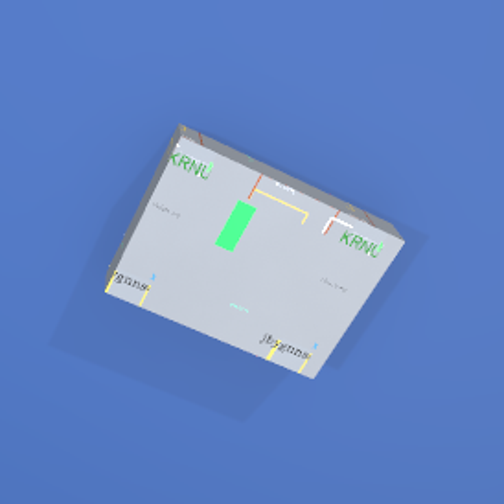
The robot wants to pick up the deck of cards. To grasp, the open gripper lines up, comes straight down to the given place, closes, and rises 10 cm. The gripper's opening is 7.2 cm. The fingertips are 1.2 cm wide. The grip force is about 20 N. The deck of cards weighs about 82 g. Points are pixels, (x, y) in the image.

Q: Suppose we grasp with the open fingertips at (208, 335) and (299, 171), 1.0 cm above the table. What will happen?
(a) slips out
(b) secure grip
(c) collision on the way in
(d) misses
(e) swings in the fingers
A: b
